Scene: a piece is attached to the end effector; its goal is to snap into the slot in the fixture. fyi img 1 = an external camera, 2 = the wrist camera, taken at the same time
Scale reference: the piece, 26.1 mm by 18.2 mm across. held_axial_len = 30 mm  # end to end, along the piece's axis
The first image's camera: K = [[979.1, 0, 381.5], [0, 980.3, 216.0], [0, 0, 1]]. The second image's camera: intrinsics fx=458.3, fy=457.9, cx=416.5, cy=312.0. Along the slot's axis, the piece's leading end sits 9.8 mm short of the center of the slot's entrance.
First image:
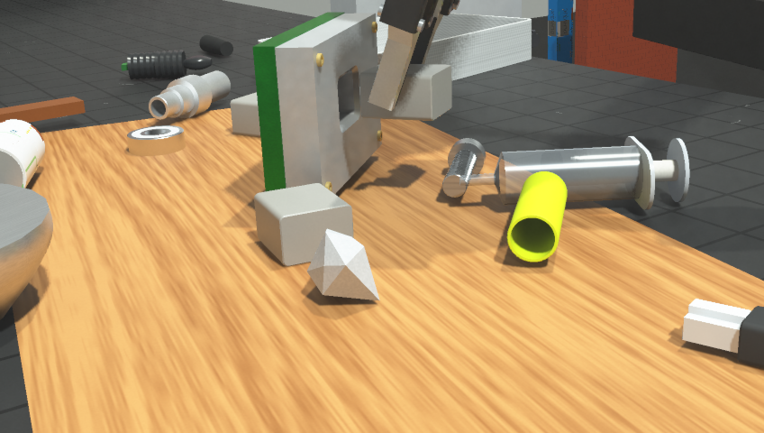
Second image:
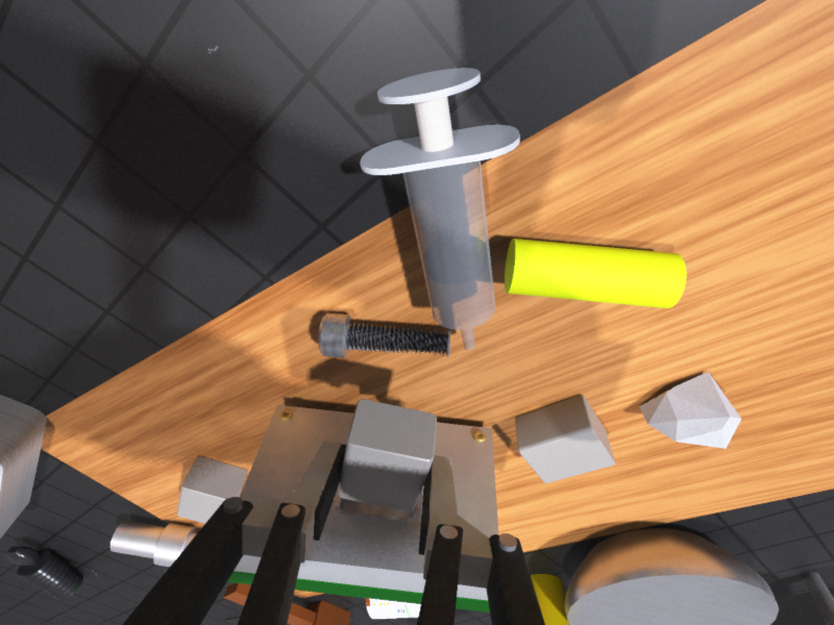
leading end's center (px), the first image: (372, 90)
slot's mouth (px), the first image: (349, 98)
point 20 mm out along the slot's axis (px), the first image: (396, 98)
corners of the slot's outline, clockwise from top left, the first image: (338, 82), (356, 69), (359, 113), (341, 129)
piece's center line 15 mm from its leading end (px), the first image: (406, 91)
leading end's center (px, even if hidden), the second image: (380, 480)
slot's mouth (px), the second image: (380, 487)
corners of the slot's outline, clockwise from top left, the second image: (348, 460), (418, 468), (414, 516), (338, 507)
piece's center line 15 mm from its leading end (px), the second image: (386, 455)
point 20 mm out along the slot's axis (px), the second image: (381, 454)
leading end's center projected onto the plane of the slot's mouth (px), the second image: (379, 496)
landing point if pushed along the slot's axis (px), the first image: (348, 89)

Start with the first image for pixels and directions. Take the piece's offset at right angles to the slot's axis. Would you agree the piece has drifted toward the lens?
Yes

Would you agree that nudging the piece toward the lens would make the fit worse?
Yes

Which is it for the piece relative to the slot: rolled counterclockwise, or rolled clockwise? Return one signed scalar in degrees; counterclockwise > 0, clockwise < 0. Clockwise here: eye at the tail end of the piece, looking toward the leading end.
-1

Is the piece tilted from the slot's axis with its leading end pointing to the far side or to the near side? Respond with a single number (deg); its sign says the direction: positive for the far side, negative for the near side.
7

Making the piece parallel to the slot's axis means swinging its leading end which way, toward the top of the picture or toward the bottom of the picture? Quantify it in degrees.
1 deg down

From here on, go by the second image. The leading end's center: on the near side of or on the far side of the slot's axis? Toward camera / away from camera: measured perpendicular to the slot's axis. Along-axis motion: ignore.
near side

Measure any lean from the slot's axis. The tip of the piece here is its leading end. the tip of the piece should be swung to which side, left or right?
right

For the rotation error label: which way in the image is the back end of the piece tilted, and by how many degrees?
Right, 7°
